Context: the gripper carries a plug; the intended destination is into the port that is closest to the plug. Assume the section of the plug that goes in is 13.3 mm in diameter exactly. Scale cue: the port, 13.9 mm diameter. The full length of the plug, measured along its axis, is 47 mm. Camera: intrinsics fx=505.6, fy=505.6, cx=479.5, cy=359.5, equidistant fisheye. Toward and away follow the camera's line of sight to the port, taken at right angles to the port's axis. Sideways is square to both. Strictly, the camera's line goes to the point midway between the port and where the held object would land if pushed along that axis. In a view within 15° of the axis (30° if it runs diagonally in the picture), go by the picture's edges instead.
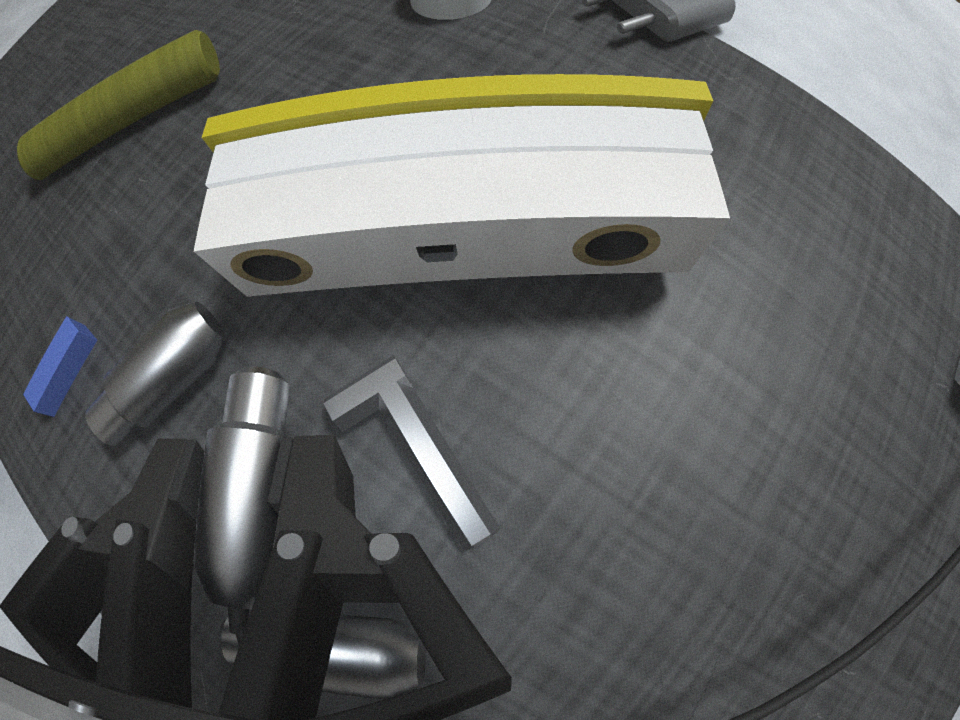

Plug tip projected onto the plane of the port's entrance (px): (271, 268)
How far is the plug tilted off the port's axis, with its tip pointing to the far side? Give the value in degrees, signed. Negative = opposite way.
4
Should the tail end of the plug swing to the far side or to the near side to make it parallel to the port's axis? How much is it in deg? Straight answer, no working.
Far side, 4 degrees
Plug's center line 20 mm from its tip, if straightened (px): (257, 469)
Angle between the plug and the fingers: 24 degrees
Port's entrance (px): (271, 268)
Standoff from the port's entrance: 24 mm
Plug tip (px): (261, 374)
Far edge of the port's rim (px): (270, 280)
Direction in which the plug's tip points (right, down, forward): [0.02, -0.93, 0.36]
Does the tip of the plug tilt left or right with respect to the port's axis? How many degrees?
Right, 5 degrees
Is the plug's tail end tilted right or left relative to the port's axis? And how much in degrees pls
Left, 5 degrees
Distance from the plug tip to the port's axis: 0 mm
